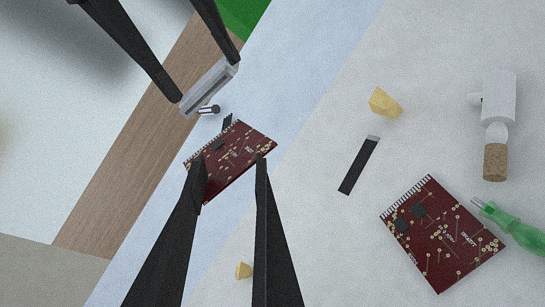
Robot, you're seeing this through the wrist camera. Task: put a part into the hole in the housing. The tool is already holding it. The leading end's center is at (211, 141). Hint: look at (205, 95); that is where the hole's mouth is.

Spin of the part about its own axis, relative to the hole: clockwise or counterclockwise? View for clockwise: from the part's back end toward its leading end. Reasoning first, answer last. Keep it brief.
Across its leading end, its midline runs from (183, 163) to (238, 119)
Matched to the hole, that would run from (189, 168) to (233, 114)
So it's rolled about 14° clockwise
=> clockwise
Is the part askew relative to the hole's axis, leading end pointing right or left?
left
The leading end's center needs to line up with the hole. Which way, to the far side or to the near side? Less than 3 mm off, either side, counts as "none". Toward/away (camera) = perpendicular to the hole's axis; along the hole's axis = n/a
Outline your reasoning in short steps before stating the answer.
Leading end at (211, 141), hole at (205, 95)
Gap along the axis ≈ 37.6 mm
Pushed straight in, it lands at (219, 107)
Its miss has a component of 7.0 px to the far side
Scale that way ≈ 1.25 px/mm
Offset = 7.0 / 1.25 = 5.6 mm
=> near side
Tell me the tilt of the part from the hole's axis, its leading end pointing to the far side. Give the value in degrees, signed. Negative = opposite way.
+29
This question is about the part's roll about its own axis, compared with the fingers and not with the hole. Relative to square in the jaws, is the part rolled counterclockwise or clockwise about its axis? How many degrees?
32 degrees counterclockwise
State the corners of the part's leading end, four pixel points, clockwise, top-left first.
(182, 162), (237, 118), (239, 120), (184, 164)
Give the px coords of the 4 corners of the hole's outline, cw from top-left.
(184, 113), (225, 74), (227, 77), (187, 115)
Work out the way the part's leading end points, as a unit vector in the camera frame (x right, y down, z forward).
[-0.39, -0.28, 0.88]
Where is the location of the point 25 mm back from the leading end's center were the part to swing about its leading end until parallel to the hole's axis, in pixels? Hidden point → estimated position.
(204, 170)
